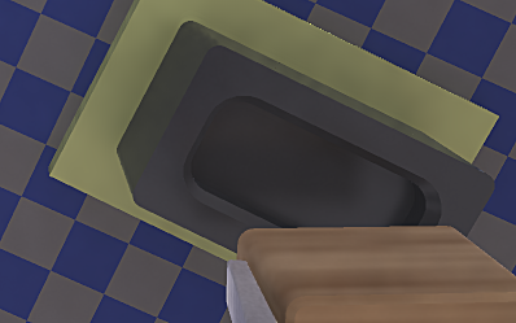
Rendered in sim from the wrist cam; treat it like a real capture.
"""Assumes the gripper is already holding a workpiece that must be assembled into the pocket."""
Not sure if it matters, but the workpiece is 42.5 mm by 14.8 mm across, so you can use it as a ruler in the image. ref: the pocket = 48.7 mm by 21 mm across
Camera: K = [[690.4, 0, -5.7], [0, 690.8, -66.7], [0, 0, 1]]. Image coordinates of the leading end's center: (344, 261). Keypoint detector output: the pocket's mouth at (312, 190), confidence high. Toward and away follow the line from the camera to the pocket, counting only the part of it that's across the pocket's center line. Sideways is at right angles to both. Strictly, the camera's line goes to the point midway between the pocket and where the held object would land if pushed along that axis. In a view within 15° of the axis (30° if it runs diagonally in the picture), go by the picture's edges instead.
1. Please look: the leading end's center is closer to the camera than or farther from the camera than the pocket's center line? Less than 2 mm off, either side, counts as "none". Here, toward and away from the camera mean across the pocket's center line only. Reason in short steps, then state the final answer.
Leading end at (344, 261), pocket at (312, 190)
Gap along the axis ≈ 13.1 mm
Pushed straight in, it lands at (314, 225)
Its miss has a component of 28.7 px farther from the camera
Scale that way ≈ 4.67 px/mm
Offset = 28.7 / 4.67 = 6.1 mm
Answer: farther
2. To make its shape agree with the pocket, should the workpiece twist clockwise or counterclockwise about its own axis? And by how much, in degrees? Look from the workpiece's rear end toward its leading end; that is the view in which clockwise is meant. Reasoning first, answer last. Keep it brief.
Across its leading end, its midline runs from (239, 262) to (448, 259)
Matched to the pocket, that would run from (252, 219) to (434, 301)
So it's rolled about 25° counterclockwise
Answer: clockwise, 25°
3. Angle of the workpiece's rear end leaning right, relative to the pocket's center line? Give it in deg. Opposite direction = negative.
2
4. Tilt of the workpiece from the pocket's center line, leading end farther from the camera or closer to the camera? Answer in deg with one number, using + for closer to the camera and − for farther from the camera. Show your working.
If it were straight, the workpiece would be seen about 38° from end-on
It's seen about 42° from end-on
Its rear end leans 42 - 38 = 4° farther from the camera, so its leading end points closer to the camera
Answer: 4
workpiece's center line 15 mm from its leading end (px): (393, 314)
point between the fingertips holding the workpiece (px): (372, 287)
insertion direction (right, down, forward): [0.03, -0.10, 1.00]
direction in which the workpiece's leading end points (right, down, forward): [-0.05, -0.13, 0.99]
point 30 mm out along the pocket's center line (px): (390, 276)
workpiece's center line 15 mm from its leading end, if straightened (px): (387, 311)
